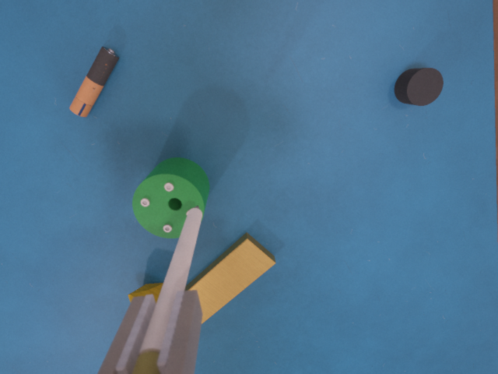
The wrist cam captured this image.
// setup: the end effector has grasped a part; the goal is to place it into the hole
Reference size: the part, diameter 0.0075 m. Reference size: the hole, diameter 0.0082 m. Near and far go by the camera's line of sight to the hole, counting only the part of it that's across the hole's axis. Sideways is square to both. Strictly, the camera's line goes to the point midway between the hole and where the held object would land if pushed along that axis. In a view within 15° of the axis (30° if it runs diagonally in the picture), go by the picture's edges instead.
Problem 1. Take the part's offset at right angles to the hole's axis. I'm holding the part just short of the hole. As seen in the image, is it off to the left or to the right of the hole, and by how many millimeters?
To the right, 12.4 mm
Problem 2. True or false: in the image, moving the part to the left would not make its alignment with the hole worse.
True
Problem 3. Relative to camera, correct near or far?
Far
